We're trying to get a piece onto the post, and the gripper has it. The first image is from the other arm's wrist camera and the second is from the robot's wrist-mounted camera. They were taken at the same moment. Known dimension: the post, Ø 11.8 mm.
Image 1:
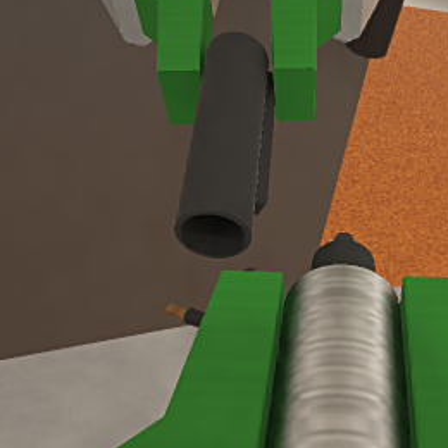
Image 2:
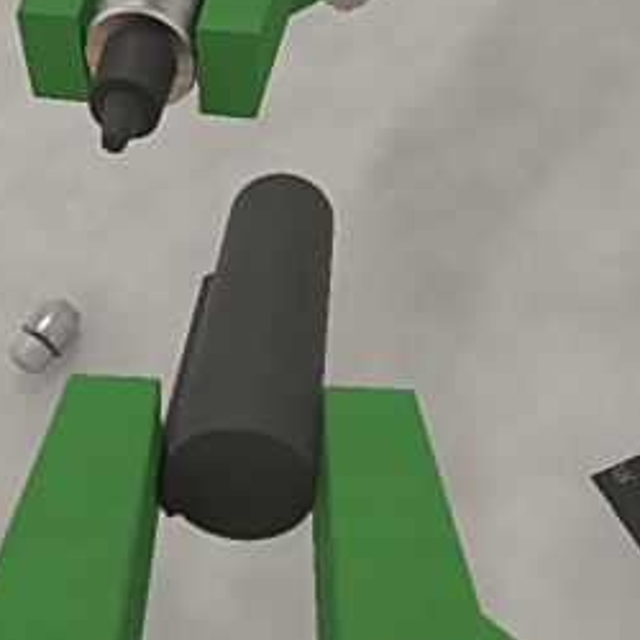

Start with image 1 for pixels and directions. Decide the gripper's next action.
Tilt the piece's rear end 4.8° right and 16.5° away from the camera, pivoting on its leading end. Shift the piece 24 mm right and 9 mm toward the camera. Then guide it straight on.
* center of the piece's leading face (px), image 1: (213, 236)
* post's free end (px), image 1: (344, 240)
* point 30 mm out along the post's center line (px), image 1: (346, 161)
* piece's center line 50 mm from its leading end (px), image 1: (236, 68)
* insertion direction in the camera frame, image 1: [-0.02, 0.65, -0.76]
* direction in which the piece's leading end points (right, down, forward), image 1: [0.00, 0.85, -0.53]
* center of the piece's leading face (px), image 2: (281, 222)
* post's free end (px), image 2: (112, 143)
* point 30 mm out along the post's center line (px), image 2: (59, 306)
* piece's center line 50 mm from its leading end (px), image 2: (243, 463)
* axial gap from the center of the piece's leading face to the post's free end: 7 mm
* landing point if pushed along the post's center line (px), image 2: (287, 187)
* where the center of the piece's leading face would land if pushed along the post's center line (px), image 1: (206, 257)
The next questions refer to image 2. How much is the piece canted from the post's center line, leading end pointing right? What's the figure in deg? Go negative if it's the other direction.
2.0
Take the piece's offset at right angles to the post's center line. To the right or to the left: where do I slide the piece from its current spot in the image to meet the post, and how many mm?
To the left, 25 mm
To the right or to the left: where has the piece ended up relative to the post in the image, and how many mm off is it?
To the right, 25 mm
